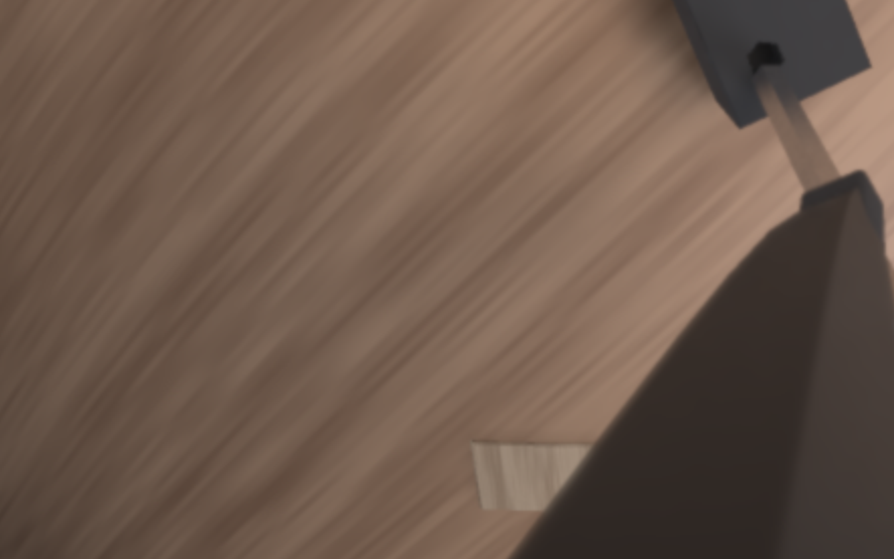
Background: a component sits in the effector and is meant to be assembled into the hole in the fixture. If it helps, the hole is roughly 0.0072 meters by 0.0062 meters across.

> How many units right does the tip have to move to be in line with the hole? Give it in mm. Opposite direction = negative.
0
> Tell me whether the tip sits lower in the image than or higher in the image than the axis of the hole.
lower
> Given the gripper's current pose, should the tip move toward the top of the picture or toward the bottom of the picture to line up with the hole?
up
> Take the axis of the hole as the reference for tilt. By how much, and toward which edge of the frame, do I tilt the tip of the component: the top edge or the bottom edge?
17° toward the bottom edge
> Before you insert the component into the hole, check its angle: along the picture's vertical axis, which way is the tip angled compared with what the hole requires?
Up
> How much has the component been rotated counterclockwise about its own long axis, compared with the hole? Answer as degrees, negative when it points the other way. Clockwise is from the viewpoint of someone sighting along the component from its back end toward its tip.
6
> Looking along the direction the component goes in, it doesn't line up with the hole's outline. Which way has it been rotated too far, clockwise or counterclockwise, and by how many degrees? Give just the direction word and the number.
counterclockwise 6
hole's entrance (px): x=765, y=58
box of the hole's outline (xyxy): [748, 41, 783, 75]
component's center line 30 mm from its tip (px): x=812, y=163
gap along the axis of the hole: 1 mm
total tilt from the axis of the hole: 17°
